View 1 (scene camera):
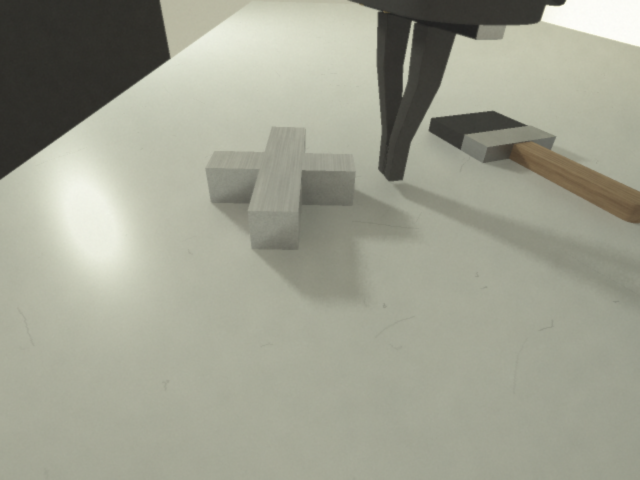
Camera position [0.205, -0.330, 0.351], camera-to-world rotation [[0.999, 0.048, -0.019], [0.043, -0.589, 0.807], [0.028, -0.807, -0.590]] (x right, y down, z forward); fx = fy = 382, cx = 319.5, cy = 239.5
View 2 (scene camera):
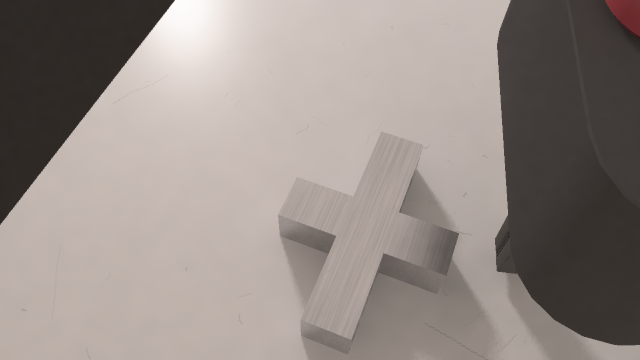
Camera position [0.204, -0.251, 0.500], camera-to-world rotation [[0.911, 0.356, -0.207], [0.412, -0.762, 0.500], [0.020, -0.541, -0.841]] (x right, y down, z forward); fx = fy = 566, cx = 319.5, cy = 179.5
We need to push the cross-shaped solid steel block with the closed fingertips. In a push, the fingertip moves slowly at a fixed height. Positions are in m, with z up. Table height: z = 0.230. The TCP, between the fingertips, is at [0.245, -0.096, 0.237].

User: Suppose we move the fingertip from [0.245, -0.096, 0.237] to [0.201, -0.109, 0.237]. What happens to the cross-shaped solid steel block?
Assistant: It slides along with almost no turn.
